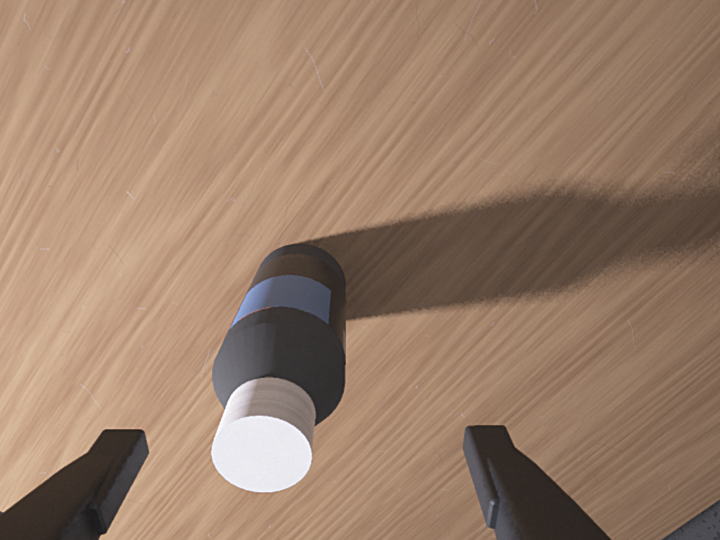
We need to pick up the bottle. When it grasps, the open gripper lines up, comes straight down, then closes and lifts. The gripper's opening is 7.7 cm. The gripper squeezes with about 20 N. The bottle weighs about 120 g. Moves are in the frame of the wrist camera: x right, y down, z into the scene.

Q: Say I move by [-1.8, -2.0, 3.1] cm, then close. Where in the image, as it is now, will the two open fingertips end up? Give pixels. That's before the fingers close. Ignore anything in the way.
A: [137, 337] and [384, 336]

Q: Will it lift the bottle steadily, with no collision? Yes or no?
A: No

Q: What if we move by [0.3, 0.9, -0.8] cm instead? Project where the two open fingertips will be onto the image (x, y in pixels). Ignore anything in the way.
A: [144, 495] and [484, 490]

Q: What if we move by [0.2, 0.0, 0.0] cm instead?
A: [155, 441] and [470, 437]

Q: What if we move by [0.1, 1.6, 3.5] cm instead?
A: [204, 449] and [442, 446]

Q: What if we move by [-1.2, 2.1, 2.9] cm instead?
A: [154, 473] and [404, 470]

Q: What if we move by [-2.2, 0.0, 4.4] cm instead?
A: [144, 391] and [370, 389]
